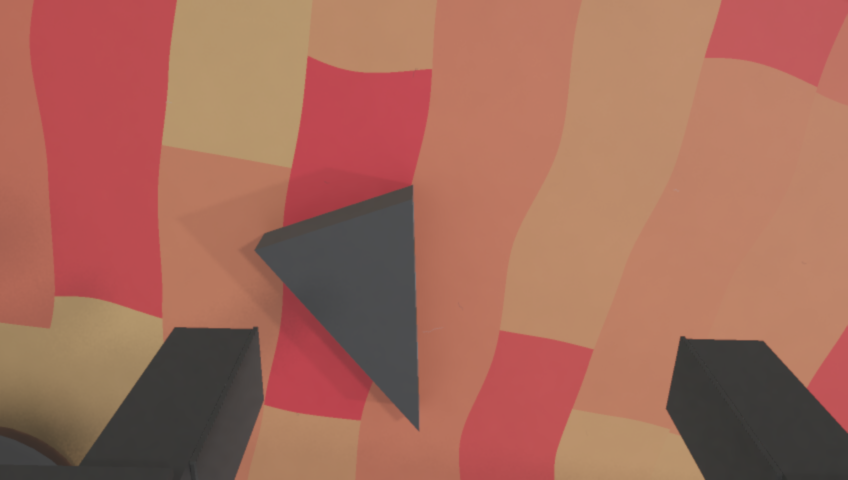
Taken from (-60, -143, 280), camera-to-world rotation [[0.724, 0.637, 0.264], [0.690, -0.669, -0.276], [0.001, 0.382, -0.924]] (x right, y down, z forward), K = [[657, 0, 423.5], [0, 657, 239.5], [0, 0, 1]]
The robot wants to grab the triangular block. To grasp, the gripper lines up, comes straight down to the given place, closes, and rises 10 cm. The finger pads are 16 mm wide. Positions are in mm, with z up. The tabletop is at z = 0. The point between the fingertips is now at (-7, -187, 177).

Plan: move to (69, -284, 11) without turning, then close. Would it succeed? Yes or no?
Yes

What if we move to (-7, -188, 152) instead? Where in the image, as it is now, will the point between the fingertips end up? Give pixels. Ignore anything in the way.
(458, 305)

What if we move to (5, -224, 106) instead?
(393, 333)

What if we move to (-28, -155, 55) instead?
(466, 67)

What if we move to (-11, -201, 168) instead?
(400, 371)

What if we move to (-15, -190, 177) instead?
(425, 351)

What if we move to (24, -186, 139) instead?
(548, 352)

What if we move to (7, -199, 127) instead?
(461, 321)

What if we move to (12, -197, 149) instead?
(484, 374)
